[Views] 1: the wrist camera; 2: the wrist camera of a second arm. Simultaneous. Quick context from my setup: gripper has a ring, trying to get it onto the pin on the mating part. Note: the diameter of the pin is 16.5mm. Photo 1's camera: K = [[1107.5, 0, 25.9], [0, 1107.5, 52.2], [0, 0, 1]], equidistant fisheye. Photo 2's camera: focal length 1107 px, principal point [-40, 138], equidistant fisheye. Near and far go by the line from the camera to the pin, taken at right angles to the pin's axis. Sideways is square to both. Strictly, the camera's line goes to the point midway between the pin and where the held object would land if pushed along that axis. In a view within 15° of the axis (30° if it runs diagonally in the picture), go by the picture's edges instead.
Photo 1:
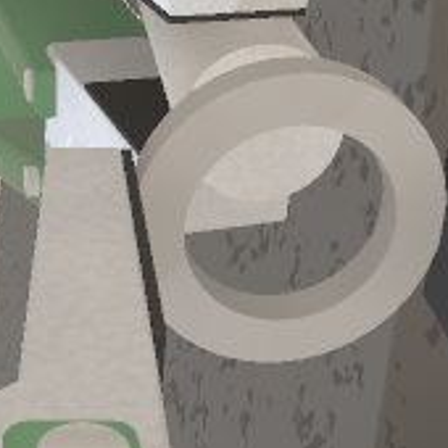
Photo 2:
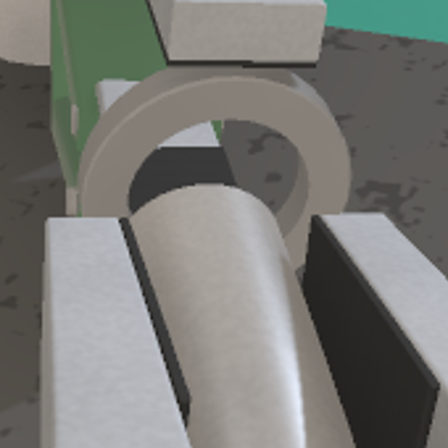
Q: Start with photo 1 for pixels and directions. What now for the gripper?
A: Move the ring 2 mm right and 4 mm towards the camera. Then guide it straight on.
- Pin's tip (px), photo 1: [263, 124]
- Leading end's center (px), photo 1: [282, 204]
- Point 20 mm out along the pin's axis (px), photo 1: [310, 219]
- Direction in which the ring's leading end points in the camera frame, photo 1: [0.00, -0.33, 0.95]
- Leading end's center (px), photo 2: [219, 198]
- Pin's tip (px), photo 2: [196, 253]
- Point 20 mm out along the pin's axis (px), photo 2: [165, 138]
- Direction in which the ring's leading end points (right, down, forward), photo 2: [0.00, 0.54, -0.84]
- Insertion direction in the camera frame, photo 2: [0.00, 0.55, -0.83]
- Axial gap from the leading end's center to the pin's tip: 9 mm
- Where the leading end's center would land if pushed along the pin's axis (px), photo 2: [237, 255]
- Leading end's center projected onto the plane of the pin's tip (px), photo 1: [263, 162]
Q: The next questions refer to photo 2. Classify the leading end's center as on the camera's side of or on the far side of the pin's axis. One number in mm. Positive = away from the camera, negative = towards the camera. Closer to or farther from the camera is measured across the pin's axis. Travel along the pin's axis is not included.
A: 2
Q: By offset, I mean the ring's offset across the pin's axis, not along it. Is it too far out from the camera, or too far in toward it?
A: Too far out from the camera, 2 mm.
